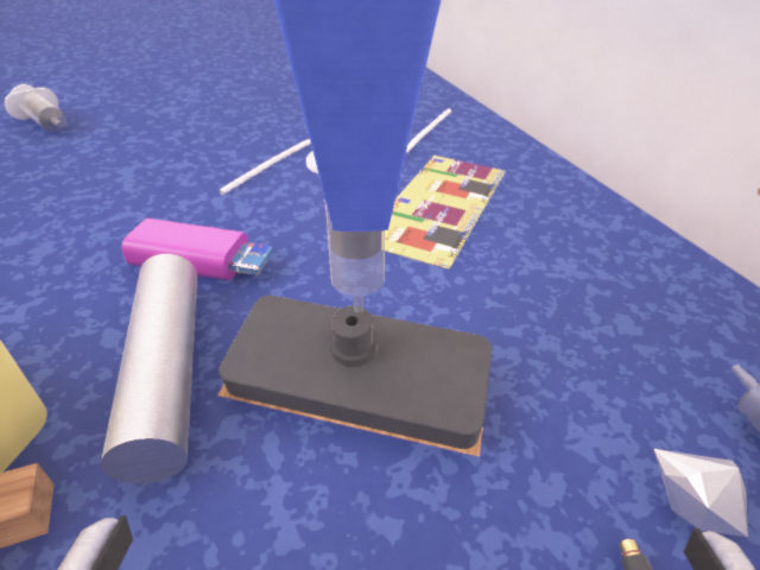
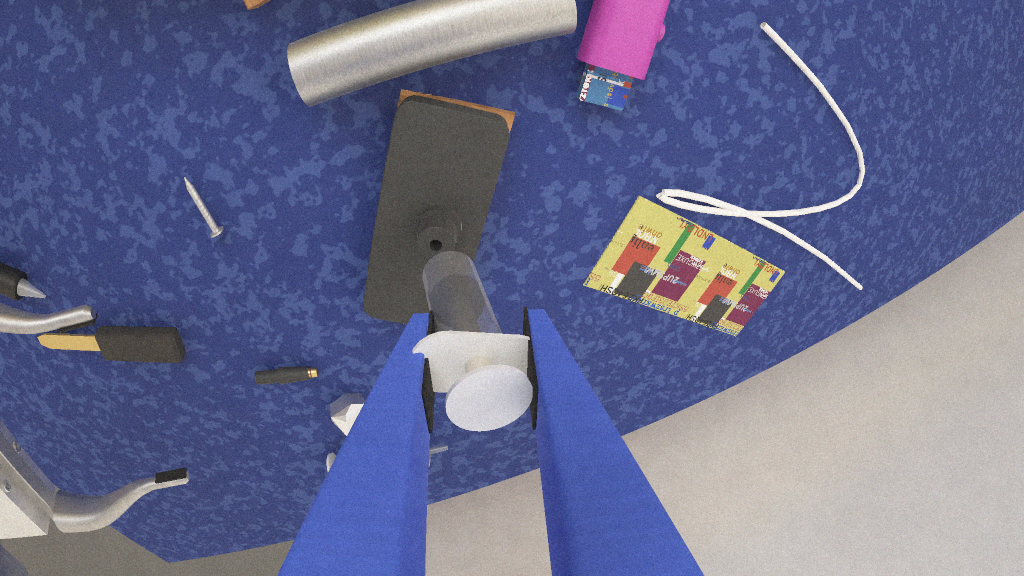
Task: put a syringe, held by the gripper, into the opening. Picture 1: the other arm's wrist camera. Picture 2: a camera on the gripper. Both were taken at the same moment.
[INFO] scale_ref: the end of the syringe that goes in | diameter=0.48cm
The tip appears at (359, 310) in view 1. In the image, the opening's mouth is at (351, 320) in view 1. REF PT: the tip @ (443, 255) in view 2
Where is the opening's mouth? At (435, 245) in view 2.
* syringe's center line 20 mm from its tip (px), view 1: (357, 268)
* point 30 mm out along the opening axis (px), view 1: (347, 268)
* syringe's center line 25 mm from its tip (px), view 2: (453, 288)
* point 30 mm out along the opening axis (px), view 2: (430, 285)
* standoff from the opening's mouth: 3 mm
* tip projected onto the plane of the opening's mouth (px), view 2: (443, 251)
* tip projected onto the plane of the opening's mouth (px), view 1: (359, 314)
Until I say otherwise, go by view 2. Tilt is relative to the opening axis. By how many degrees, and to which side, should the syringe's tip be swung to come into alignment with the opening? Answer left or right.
12 degrees, right
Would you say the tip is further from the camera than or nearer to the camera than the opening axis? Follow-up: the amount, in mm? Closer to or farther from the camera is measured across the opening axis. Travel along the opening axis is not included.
2 mm further
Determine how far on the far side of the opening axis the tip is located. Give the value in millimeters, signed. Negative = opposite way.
2
